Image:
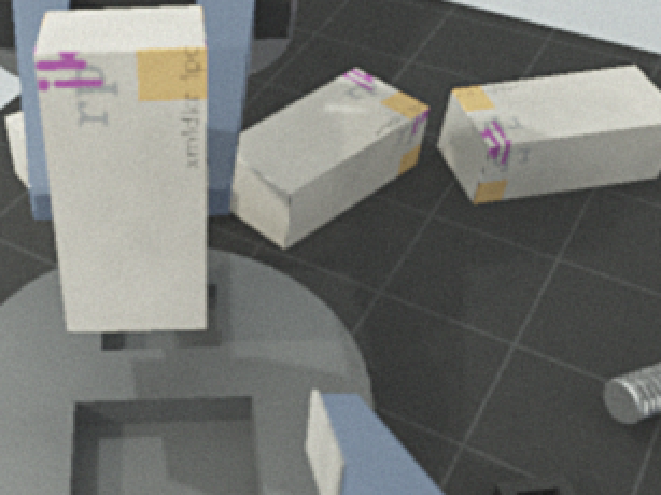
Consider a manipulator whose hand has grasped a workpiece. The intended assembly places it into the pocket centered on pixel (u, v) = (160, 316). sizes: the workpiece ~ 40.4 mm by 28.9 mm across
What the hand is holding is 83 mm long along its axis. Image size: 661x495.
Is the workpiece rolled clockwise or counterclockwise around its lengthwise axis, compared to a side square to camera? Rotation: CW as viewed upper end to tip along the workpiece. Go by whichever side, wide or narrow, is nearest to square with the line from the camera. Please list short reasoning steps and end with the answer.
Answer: Across its tip, its midline runs from (73, 304) to (201, 301)
Square to the camera, that would run from (72, 306) to (201, 299)
So it's rolled about 3° clockwise
=> clockwise

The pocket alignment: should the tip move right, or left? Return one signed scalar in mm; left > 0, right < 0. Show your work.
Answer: Tip at (137, 302), pocket at (160, 316)
Gap along the axis ≈ 30.4 mm
Pushed straight in, it lands at (141, 366)
Its miss has a component of 21.7 px left
Scale that way ≈ 2.94 px/mm
Offset = 21.7 / 2.94 = 7.4 mm
=> -7.4

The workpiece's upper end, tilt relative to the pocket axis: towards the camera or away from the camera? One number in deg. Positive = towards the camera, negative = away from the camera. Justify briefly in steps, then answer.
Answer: Tip at (137, 302)
50 mm back along its center line: (128, 151)
If it were straight, that would be at (128, 170)
The difference has a component of 21.5 px away from the camera
At about 2.33 px/mm, that's 21.5 / 2.33 = 9.2 mm
Its upper end leans asin(9.2 / 50) = 11° that way, so its tip points towards the camera
=> -11

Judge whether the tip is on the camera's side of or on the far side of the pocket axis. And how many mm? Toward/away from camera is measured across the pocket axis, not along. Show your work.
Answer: Tip at (137, 302), pocket at (160, 316)
Gap along the axis ≈ 30.4 mm
Pushed straight in, it lands at (141, 366)
Its miss has a component of 48.4 px towards the camera
Scale that way ≈ 2.21 px/mm
Offset = 48.4 / 2.21 = 21.9 mm
=> 21.9 mm to the camera's side
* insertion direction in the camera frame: [0.04, 0.63, 0.77]
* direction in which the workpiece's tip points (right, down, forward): [0.04, 0.77, 0.64]
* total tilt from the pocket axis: 11°
